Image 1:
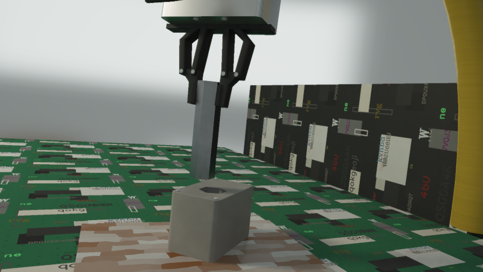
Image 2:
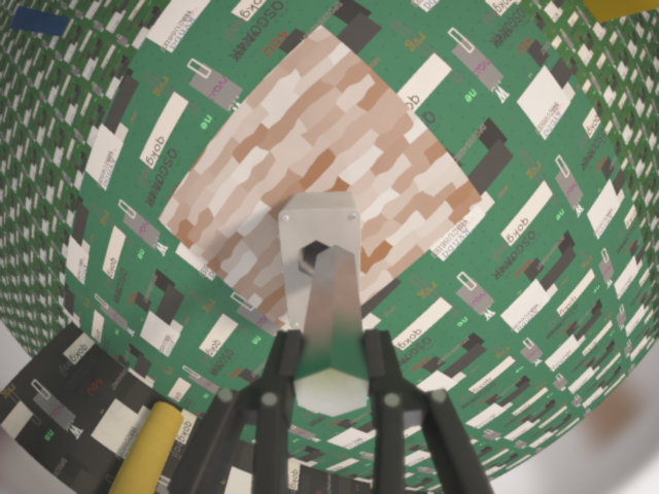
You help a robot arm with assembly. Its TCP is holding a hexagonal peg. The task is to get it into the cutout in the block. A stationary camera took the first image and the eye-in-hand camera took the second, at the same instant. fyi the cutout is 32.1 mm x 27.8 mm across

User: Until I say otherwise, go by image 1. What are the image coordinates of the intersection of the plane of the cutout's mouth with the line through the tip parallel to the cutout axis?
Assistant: (200, 188)
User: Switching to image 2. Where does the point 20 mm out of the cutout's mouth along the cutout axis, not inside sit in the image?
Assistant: (315, 273)
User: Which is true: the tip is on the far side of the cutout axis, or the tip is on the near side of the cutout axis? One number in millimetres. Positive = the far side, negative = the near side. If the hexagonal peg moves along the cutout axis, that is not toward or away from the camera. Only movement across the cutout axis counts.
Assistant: -5
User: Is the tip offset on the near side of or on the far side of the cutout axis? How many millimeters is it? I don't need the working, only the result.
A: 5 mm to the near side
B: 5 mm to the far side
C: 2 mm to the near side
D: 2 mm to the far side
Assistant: A
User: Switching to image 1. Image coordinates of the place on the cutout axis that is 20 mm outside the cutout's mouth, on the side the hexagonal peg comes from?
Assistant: (214, 172)
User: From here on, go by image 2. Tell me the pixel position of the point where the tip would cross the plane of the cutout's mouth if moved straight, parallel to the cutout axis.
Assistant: (336, 256)
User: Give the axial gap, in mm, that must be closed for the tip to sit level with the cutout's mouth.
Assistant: 13 mm
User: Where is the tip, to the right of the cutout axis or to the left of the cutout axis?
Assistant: Right
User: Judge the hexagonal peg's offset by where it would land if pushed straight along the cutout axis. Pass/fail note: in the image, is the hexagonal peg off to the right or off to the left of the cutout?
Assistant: Off to the right
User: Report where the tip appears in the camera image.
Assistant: (335, 264)
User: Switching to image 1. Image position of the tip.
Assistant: (201, 176)
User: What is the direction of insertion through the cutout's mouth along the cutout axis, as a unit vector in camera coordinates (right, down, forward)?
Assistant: [-0.10, 0.99, 0.08]
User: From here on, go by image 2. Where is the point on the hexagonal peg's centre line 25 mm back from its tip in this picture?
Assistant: (335, 282)
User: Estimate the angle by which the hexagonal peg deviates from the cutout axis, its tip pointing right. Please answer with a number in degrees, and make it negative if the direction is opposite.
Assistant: 0.0
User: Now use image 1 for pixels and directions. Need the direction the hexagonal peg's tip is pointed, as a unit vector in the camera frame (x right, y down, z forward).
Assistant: [-0.10, 0.99, 0.08]
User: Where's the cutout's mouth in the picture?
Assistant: (212, 190)
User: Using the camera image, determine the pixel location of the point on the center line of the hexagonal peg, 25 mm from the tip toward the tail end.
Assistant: (203, 154)
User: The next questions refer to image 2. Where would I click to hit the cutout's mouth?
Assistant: (317, 260)
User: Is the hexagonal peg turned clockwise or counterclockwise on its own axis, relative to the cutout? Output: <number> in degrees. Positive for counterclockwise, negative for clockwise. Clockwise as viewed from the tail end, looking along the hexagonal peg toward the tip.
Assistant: +0.2
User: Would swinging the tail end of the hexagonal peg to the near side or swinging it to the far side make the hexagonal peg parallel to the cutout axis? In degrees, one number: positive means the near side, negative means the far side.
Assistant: 0.0
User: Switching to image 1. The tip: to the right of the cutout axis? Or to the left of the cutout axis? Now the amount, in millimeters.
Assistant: 14 mm left
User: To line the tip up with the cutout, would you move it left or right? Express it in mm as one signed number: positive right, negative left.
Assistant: +14
